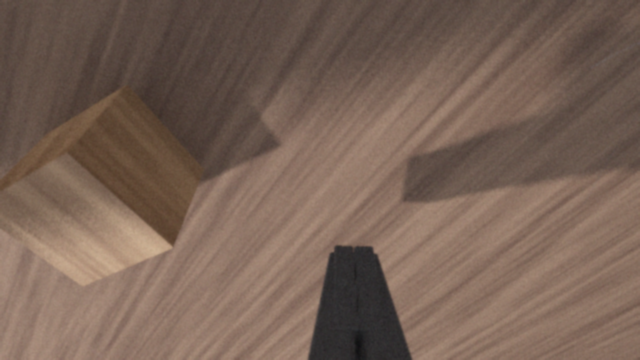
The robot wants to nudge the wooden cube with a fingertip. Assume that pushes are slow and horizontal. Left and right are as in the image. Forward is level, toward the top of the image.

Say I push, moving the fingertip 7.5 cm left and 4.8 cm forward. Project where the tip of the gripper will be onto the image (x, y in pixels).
(16, 116)

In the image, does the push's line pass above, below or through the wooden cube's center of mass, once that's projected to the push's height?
Above it

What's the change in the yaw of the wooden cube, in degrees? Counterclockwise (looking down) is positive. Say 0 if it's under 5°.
24

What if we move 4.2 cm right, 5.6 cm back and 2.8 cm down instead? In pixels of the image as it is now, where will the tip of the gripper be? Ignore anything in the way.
(441, 305)

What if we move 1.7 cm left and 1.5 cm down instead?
(296, 229)
